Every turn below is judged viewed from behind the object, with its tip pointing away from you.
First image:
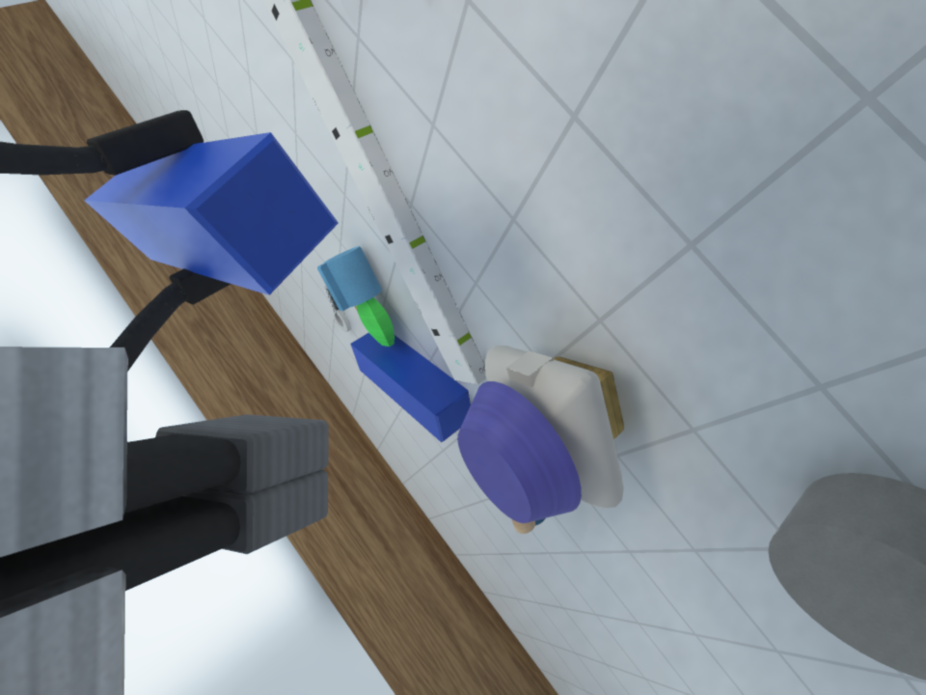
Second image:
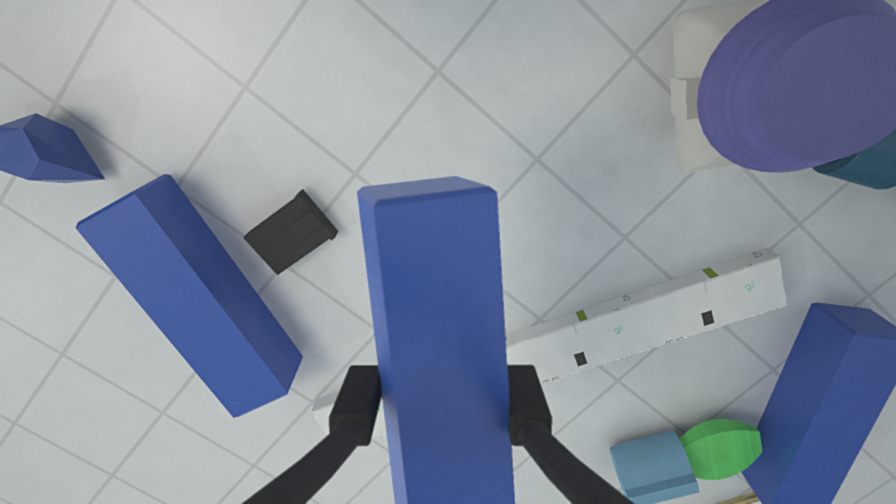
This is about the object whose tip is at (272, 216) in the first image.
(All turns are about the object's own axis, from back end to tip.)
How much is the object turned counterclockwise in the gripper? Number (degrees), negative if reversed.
-16

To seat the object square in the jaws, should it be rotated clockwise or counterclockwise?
counterclockwise
